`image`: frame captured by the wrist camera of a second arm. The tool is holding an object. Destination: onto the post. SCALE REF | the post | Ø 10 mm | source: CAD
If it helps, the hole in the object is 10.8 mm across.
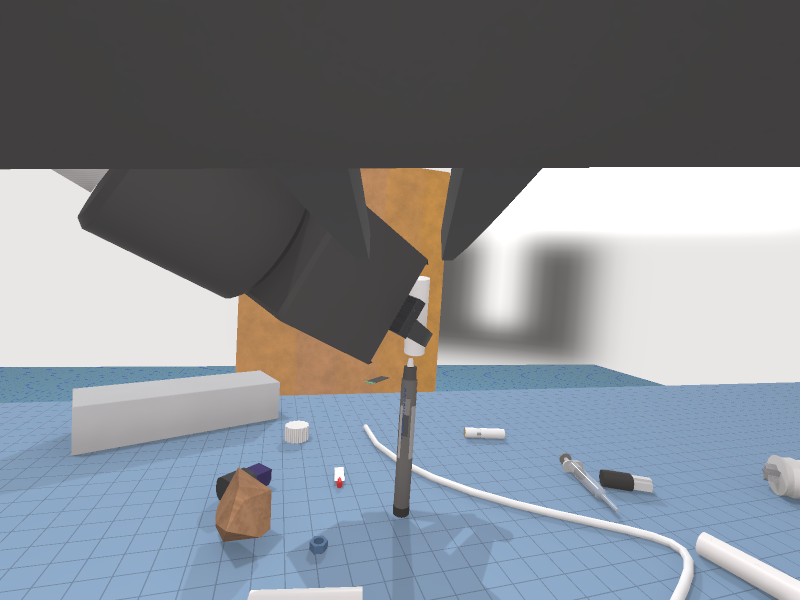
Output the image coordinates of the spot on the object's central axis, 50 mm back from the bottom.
(418, 283)
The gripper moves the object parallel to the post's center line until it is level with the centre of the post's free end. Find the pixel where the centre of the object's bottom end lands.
(413, 357)
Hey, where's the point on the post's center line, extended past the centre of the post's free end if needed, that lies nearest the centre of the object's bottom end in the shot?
(411, 352)
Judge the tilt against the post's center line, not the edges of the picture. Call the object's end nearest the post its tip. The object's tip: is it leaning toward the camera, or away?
away
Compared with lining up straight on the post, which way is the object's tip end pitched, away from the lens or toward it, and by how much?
Away from the lens, 13°
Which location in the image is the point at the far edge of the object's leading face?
(414, 348)
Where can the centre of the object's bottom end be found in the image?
(414, 352)
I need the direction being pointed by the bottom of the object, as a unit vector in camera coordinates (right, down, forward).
[-0.05, 0.96, 0.27]
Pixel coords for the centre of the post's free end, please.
(410, 358)
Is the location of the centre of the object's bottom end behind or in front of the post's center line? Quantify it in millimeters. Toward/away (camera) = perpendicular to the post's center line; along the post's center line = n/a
Unclear from this view: probably between 10.0 mm in front and 5.0 mm behind. A closer look or another angle would help.
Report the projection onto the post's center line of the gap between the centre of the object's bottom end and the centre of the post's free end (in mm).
4.0 mm
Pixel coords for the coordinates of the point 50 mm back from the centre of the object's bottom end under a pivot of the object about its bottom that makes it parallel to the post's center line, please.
(418, 281)
